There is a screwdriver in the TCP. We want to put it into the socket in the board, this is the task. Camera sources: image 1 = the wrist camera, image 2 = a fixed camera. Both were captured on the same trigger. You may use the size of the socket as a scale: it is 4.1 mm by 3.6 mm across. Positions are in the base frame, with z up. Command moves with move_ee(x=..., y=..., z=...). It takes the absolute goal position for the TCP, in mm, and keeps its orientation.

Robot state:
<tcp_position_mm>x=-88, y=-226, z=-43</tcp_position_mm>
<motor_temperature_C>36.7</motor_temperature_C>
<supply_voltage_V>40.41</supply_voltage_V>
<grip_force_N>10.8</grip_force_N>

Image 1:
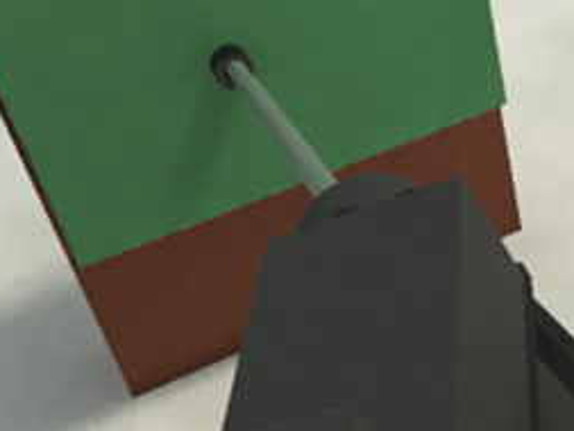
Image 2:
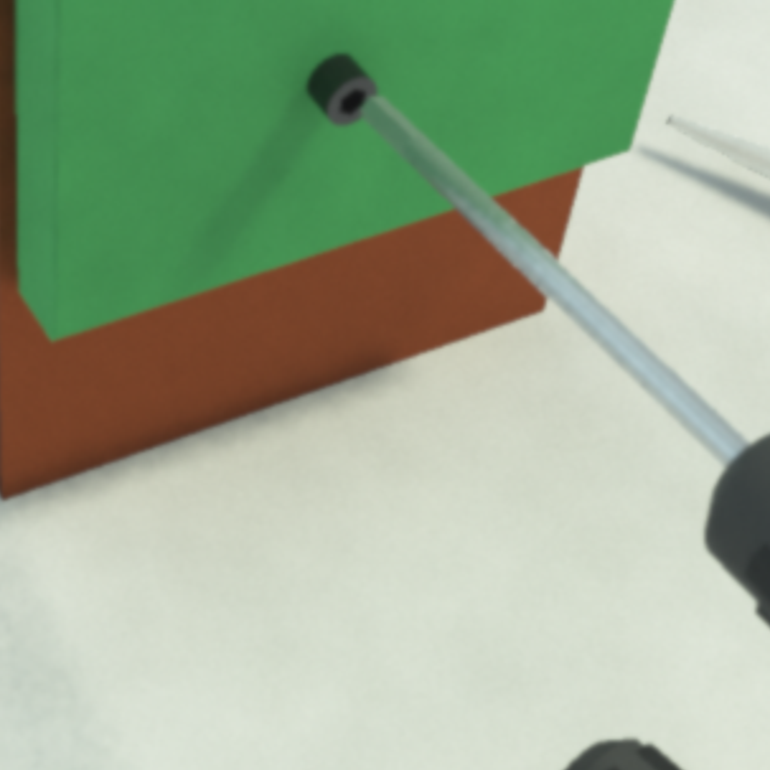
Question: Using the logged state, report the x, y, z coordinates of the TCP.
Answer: x=-88, y=-226, z=-43
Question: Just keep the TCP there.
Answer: move_ee(x=-88, y=-226, z=-43)
